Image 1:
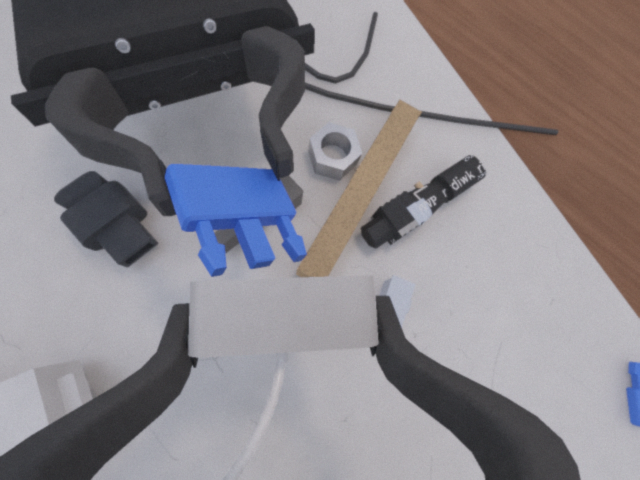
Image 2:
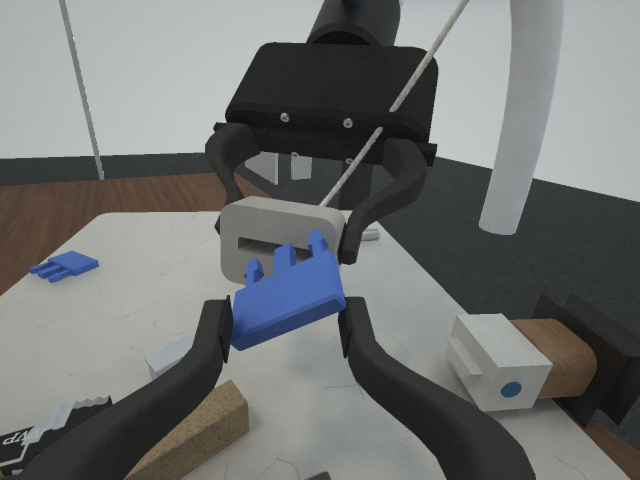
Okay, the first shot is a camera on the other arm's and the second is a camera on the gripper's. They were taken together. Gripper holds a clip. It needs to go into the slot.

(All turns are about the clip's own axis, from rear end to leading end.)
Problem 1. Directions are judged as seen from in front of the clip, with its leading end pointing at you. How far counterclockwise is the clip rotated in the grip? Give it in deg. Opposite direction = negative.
-30.5
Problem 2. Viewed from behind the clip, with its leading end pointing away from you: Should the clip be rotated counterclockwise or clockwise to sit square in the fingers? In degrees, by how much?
30.5° clockwise
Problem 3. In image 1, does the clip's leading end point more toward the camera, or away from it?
toward
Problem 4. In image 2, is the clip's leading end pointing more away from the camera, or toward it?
away
